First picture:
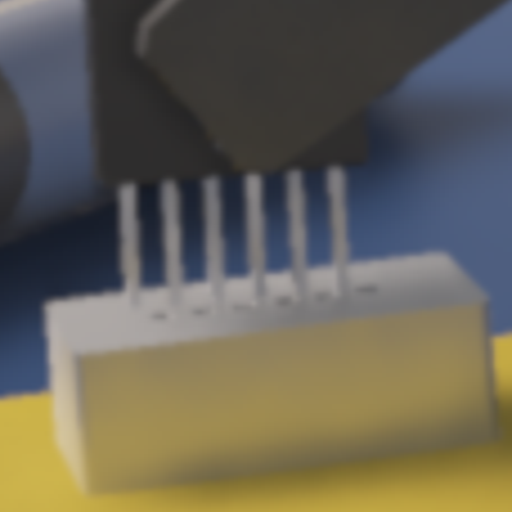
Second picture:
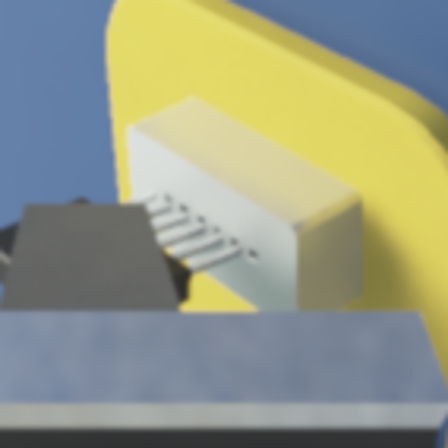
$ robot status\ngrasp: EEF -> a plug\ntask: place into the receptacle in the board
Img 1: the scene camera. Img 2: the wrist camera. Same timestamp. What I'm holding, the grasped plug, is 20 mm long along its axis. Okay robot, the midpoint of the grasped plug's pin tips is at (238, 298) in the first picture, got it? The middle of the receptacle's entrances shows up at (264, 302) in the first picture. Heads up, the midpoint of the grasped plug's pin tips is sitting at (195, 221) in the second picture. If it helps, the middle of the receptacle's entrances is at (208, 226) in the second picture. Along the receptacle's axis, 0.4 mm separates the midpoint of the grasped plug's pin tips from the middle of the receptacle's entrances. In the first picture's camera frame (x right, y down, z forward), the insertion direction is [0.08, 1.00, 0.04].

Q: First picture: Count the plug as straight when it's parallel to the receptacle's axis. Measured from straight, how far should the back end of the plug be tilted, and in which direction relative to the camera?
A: 7°, toward the camera
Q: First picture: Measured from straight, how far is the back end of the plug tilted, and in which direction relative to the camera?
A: 7°, away from the camera
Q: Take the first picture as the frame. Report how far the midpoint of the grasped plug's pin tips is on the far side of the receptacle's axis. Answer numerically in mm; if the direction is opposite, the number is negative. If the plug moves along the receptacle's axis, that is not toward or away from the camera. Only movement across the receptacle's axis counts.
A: 0
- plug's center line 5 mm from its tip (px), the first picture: (233, 213)
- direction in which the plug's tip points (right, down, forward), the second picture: [0.80, -0.28, 0.53]
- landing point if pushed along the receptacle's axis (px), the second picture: (198, 220)
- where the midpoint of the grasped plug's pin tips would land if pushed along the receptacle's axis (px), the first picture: (239, 305)
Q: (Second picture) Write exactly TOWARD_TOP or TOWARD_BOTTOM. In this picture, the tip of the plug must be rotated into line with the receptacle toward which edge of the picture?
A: TOWARD_TOP
